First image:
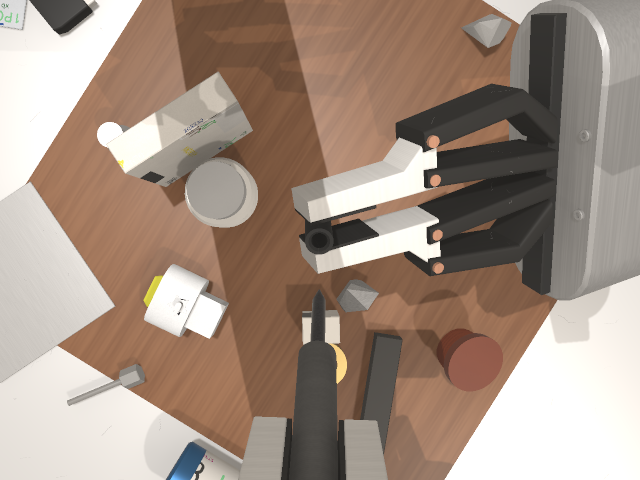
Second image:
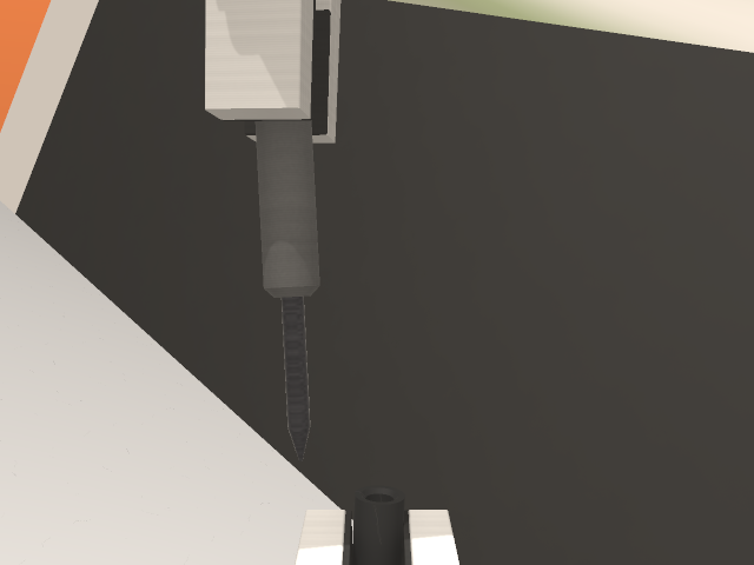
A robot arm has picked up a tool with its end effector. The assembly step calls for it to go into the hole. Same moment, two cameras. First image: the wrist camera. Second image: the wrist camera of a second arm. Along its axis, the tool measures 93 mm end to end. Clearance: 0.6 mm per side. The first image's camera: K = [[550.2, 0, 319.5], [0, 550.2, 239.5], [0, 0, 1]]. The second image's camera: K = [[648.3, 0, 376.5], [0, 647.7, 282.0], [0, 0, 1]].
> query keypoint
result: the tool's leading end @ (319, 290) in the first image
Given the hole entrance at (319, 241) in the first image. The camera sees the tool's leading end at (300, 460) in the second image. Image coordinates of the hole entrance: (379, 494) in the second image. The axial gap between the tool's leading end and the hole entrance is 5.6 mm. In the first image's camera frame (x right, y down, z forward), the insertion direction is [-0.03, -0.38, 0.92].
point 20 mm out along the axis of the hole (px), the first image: (320, 265)
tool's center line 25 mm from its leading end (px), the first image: (317, 333)
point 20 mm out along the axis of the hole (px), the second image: (384, 397)
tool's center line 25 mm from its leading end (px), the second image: (294, 339)
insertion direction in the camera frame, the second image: [-0.04, 1.00, 0.05]
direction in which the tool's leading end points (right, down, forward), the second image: [0.05, 1.00, -0.01]
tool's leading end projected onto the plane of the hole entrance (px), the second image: (299, 487)
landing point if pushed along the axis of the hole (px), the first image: (318, 283)
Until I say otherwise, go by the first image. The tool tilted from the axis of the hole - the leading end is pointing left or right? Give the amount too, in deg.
3° right
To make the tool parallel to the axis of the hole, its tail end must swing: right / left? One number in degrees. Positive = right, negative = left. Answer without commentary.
3
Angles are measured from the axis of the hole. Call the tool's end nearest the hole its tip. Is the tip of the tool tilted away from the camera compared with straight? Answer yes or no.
no
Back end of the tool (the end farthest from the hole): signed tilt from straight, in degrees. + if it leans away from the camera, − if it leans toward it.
6°
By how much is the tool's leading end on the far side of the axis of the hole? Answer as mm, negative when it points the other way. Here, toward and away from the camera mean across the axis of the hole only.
16.7
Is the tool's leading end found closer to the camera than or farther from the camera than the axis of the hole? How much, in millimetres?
16.7 mm farther
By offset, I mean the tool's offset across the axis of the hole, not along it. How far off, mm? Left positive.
1.1 mm
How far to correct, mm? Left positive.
-1.1 mm
